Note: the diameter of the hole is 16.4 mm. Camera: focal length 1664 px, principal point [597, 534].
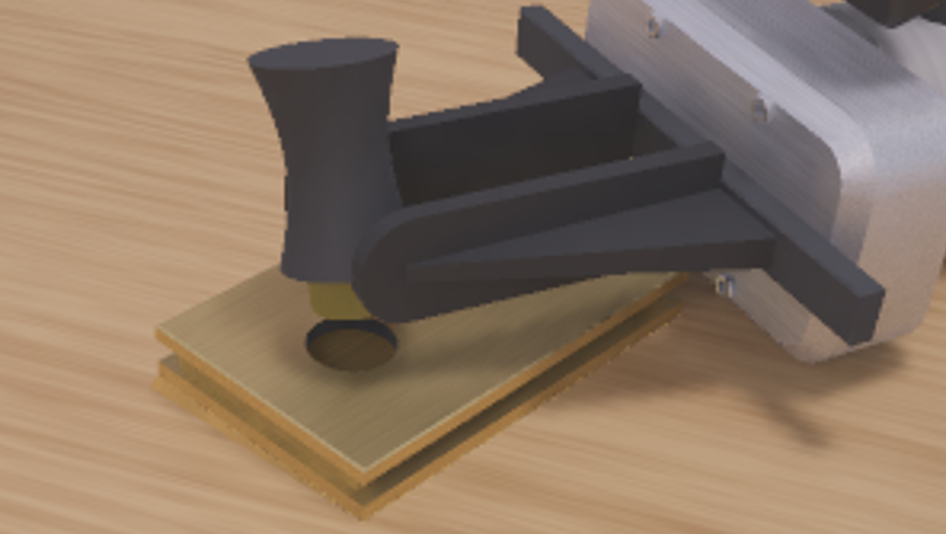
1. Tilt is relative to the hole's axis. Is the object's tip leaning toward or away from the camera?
It's leaning toward the camera.
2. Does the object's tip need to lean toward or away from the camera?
It needs to lean away from the camera.
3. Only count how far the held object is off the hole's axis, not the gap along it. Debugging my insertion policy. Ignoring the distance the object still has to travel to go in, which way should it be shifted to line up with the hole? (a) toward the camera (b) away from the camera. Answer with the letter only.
b
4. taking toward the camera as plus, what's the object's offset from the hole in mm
+2.3 mm
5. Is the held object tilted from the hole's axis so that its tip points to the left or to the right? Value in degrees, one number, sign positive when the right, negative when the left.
8
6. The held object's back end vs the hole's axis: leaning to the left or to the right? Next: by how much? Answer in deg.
left, 8 degrees
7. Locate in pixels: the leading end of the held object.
[358, 305]
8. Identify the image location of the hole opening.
[351, 342]
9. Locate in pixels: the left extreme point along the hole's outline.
[305, 341]
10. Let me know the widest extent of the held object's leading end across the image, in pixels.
88 px
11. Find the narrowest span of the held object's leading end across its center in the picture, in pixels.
28 px
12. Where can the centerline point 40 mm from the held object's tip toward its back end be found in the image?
[325, 69]
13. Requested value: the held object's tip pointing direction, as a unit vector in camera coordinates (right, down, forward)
[0.07, 0.89, 0.45]
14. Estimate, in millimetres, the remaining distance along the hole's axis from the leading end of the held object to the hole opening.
10.0 mm
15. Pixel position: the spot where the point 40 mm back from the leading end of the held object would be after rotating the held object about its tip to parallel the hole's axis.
[360, 96]
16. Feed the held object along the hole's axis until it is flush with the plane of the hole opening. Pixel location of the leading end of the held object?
[357, 351]
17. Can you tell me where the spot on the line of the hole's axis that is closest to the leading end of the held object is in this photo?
[352, 297]
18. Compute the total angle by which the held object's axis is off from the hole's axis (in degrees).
19 degrees
